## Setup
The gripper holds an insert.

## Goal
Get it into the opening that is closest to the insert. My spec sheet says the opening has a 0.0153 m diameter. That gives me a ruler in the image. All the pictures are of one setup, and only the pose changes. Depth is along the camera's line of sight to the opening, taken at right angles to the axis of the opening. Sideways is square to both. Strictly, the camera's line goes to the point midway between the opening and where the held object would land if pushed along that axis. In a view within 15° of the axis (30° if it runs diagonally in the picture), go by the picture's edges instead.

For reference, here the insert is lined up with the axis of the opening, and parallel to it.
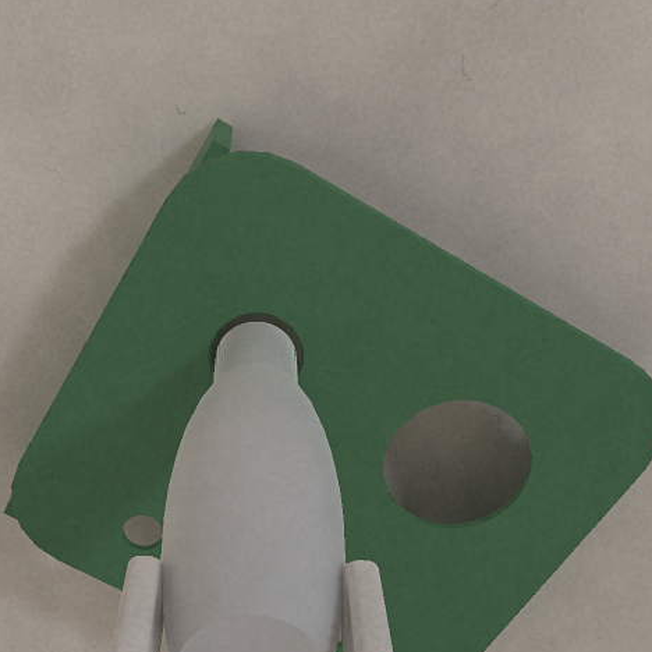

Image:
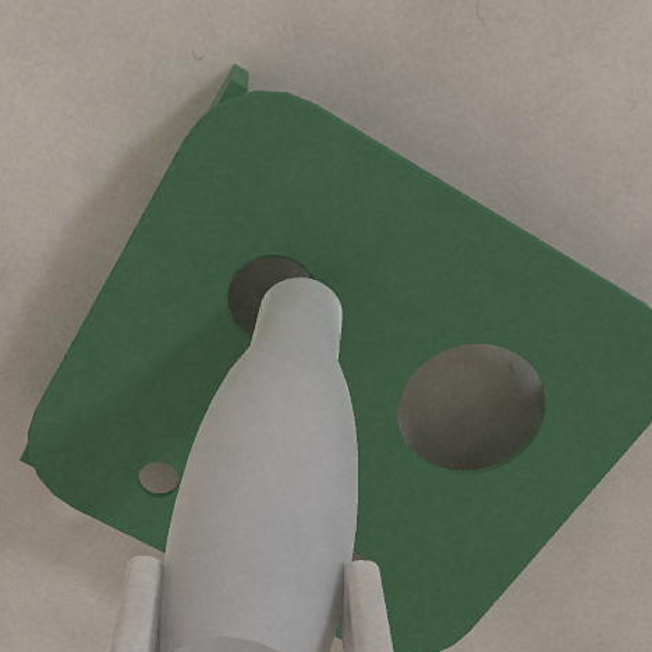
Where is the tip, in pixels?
[301, 313]
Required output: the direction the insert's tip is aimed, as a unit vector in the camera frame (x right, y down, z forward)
[0.15, -0.55, 0.82]

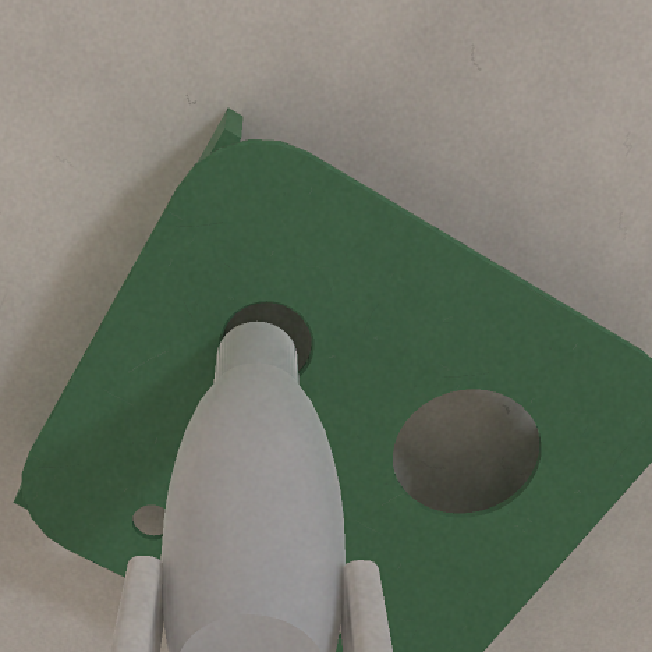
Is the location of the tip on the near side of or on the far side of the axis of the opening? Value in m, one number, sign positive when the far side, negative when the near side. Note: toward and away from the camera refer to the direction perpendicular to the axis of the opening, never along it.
0.0015
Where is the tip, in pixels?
[256, 357]
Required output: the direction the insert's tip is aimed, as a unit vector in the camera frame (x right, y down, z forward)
[0.04, -0.44, 0.90]

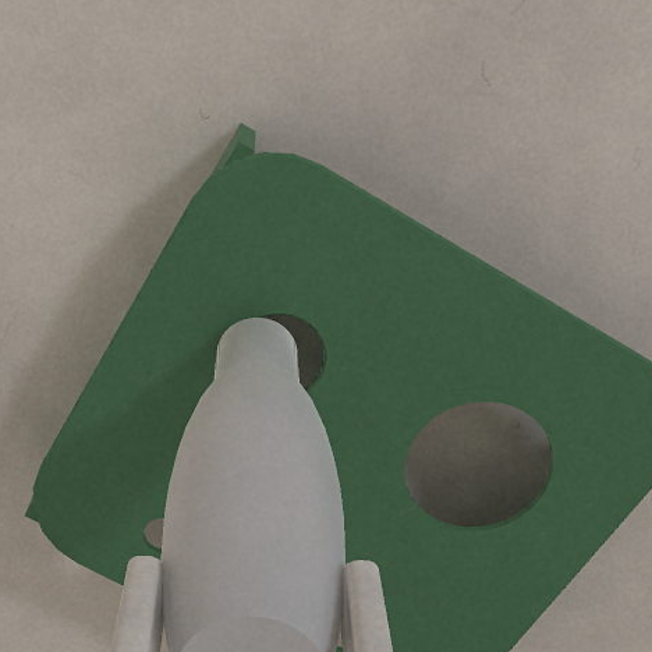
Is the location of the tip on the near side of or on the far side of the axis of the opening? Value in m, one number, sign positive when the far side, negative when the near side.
-0.0014
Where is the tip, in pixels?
[257, 353]
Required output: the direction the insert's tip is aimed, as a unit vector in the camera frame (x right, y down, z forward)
[0.04, -0.45, 0.89]

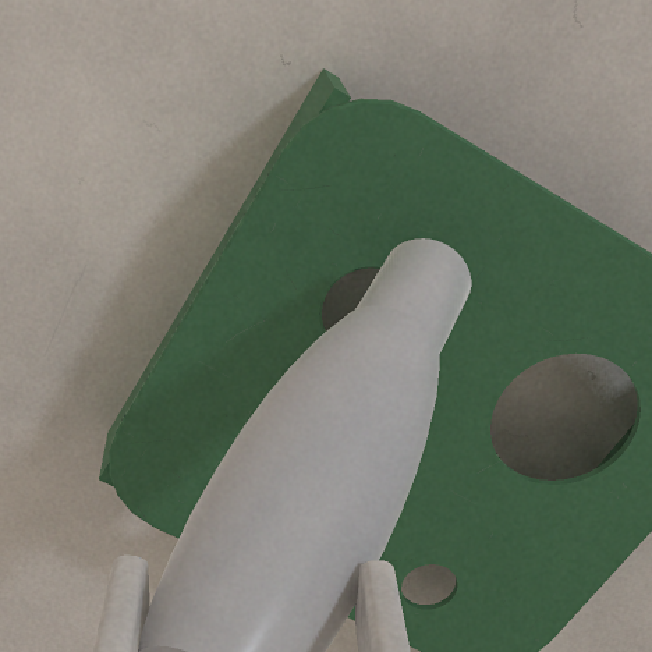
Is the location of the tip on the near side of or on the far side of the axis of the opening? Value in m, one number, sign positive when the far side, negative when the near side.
-0.0057
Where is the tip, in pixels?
[428, 275]
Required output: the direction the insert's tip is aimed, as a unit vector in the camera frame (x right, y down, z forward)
[0.43, -0.63, 0.65]

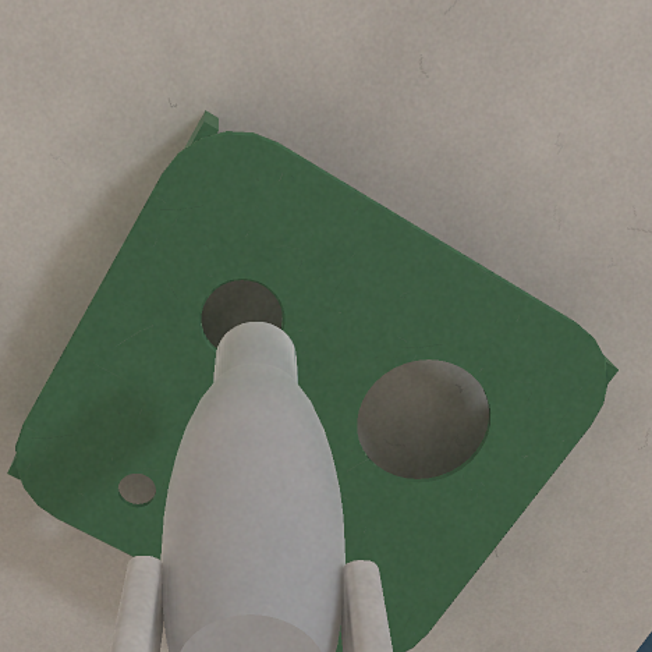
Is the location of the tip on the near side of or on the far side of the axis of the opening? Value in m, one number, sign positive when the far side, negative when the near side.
0.0003
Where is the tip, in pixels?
[256, 357]
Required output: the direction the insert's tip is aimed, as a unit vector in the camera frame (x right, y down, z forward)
[0.04, -0.44, 0.90]
